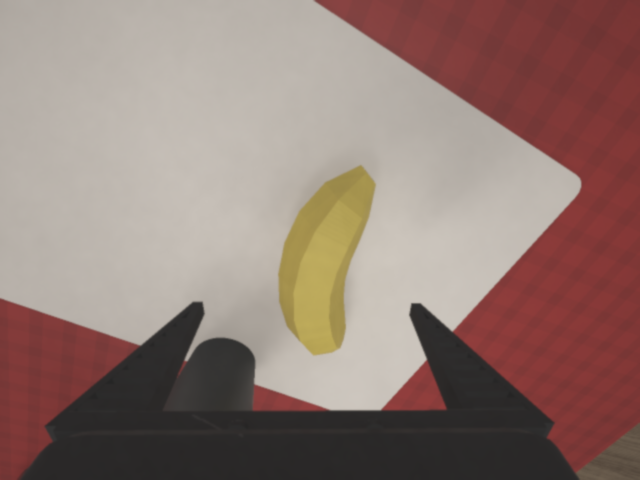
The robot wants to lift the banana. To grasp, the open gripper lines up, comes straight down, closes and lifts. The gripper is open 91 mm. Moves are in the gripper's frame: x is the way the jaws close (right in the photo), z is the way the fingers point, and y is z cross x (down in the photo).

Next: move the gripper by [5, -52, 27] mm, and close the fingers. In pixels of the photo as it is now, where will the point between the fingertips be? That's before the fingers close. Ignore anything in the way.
[320, 177]

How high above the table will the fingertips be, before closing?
19 mm

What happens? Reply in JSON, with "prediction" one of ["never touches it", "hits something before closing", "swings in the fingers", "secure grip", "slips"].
{"prediction": "never touches it"}
